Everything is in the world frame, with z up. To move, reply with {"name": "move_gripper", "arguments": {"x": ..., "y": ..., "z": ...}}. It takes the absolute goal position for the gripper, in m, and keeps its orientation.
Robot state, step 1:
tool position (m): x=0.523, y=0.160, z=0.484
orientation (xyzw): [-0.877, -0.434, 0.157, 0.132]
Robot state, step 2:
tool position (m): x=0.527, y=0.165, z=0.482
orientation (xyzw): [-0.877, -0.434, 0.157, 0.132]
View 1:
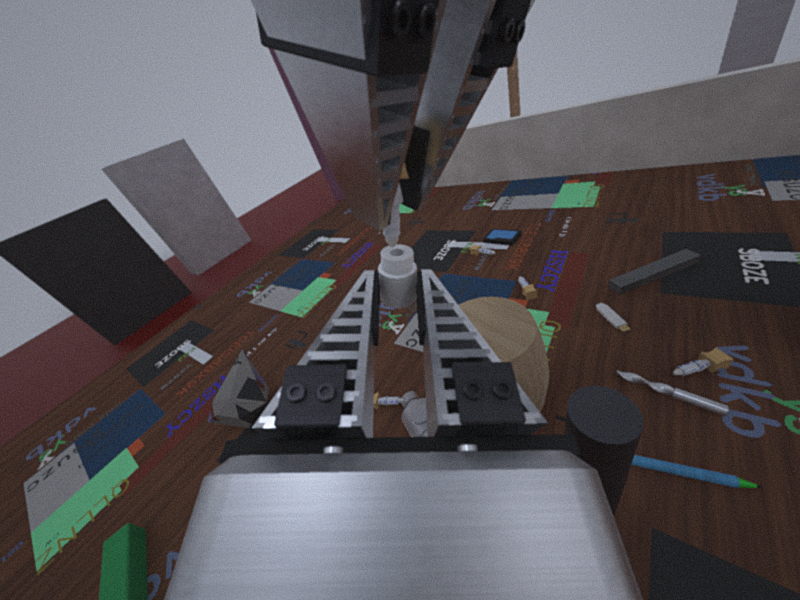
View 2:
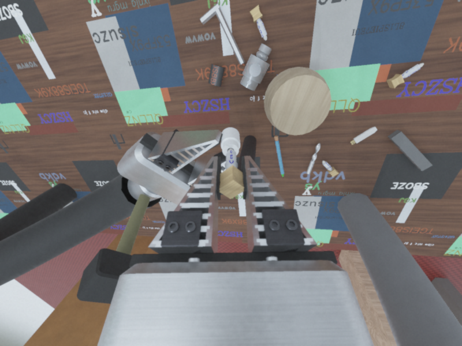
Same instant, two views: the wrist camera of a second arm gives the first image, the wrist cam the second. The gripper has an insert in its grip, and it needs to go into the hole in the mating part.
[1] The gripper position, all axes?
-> x=0.527, y=0.165, z=0.482

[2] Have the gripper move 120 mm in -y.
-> {"name": "move_gripper", "arguments": {"x": 0.527, "y": 0.045, "z": 0.482}}
